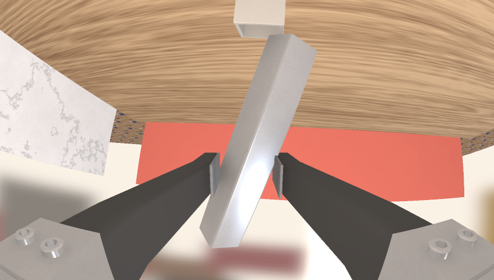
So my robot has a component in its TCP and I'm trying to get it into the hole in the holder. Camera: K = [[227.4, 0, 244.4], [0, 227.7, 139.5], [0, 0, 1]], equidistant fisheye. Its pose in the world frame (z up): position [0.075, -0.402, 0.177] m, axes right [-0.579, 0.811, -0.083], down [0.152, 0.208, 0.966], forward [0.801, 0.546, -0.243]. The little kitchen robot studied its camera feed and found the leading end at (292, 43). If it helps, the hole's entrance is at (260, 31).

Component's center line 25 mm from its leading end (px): (276, 86)
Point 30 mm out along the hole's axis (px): (255, 86)
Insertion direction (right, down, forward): [0.09, -0.99, -0.14]
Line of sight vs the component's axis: 73 deg
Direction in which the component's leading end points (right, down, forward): [0.35, -0.92, -0.17]
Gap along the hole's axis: 5 mm
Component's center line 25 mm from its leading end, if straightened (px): (289, 89)
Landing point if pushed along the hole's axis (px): (293, 34)
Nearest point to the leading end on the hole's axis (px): (259, 40)
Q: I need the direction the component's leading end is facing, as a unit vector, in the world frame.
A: [-0.48, 0.00, -0.88]
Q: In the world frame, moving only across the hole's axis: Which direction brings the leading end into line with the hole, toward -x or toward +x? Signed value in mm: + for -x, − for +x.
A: -11
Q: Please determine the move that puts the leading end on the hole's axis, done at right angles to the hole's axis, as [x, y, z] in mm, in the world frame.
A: [11.3, -13.4, -0.8]
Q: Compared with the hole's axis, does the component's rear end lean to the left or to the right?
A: Left
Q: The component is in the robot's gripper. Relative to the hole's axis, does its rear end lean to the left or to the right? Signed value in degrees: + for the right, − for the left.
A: -15
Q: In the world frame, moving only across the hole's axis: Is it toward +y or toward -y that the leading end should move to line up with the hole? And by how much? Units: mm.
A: 13 mm -y
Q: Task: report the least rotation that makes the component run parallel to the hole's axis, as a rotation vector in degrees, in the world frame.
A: [-11, -9, 6]
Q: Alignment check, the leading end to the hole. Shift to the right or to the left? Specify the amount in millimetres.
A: 18 mm left
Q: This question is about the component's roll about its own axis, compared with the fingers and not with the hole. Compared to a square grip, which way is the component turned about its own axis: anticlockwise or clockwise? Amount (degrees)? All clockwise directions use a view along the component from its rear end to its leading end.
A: 31 deg clockwise
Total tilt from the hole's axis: 15 deg
